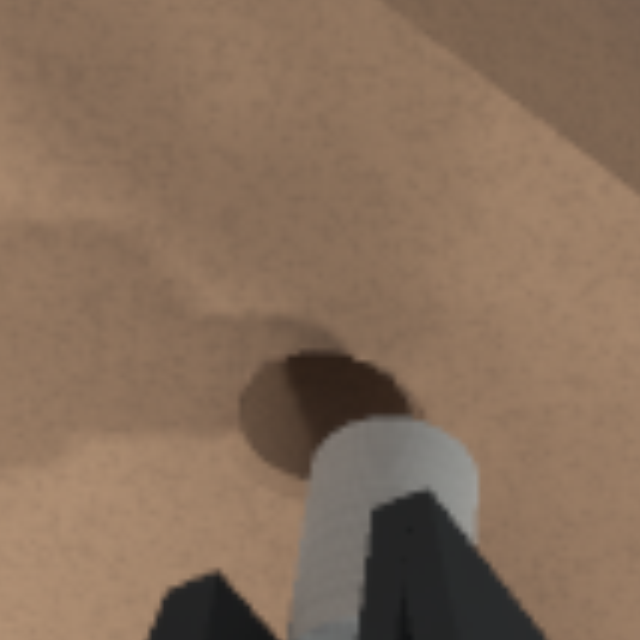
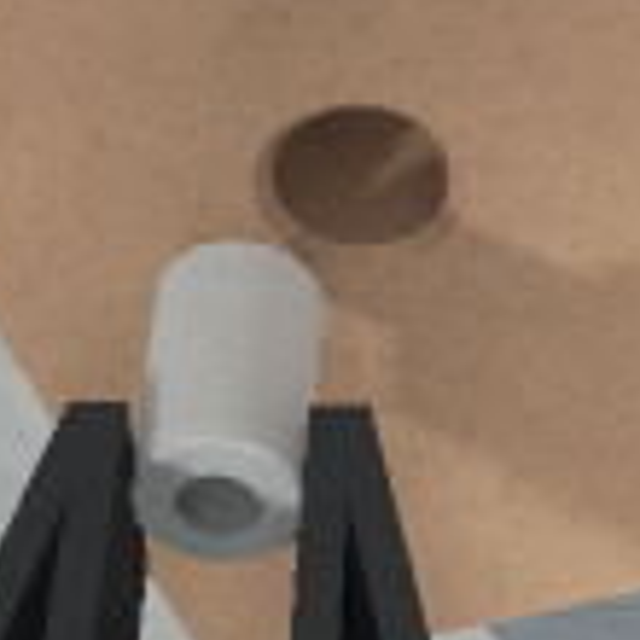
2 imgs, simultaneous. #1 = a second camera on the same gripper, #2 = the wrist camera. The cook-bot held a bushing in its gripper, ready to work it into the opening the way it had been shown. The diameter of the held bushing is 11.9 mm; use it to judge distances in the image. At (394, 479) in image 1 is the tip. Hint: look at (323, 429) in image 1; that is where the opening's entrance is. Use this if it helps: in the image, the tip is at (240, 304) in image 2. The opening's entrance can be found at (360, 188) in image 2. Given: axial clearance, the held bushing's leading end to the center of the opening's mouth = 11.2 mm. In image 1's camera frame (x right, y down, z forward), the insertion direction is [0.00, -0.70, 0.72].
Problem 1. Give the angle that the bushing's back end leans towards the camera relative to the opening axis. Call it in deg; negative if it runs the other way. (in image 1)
0
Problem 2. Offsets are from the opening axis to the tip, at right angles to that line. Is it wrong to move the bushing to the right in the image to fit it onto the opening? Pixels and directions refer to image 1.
Yes
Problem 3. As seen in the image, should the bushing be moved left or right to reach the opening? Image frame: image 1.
Left
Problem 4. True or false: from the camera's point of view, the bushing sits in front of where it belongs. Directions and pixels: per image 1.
True
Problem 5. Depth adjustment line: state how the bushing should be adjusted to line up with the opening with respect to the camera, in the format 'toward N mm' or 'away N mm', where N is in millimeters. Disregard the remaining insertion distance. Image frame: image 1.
away 6.1 mm
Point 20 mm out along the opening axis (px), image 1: (298, 619)
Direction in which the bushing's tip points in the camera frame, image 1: [0.01, -0.69, 0.72]
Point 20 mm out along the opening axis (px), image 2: (348, 373)
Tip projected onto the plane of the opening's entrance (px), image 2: (251, 204)
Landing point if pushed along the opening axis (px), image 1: (405, 377)
